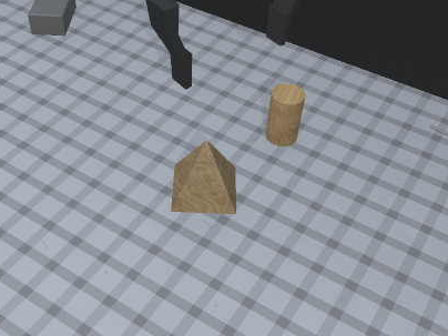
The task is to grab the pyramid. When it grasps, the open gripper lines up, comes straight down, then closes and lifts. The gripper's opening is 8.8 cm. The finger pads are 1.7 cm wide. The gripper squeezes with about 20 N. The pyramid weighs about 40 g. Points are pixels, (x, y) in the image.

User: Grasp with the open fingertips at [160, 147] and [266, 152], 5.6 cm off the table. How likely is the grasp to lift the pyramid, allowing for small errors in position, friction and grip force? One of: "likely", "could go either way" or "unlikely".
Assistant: could go either way
